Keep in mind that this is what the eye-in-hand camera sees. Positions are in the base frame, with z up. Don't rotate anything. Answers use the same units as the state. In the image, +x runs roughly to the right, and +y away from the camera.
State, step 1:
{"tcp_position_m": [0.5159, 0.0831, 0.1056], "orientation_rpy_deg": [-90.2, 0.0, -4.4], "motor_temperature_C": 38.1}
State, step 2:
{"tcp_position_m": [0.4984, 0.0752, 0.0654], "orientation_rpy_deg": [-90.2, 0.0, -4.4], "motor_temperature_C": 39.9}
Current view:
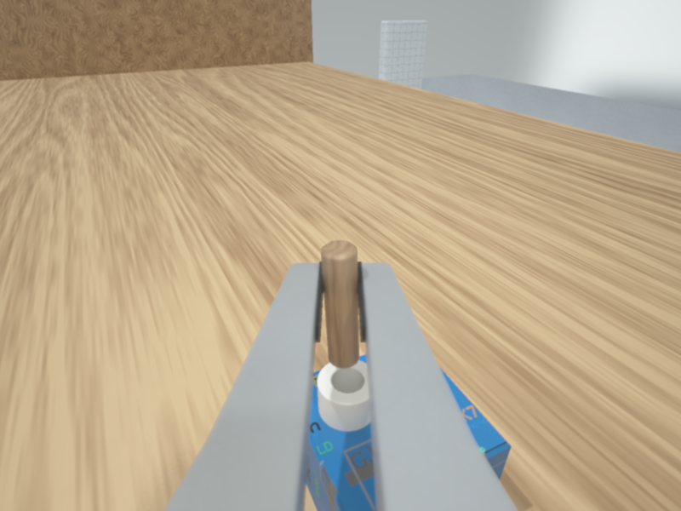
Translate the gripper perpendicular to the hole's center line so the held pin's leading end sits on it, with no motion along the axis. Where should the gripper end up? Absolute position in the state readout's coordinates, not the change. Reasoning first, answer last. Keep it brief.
Now at [0.4984, 0.0752, 0.0654]
Move by [0.0007, -0.0030, 0.0000]
x: 0.4984 + 0.0007 = 0.4991
y: 0.0752 - 0.0030 = 0.0722
z: 0.0654 + 0.0000 = 0.0654
=> [0.4991, 0.0722, 0.0654]
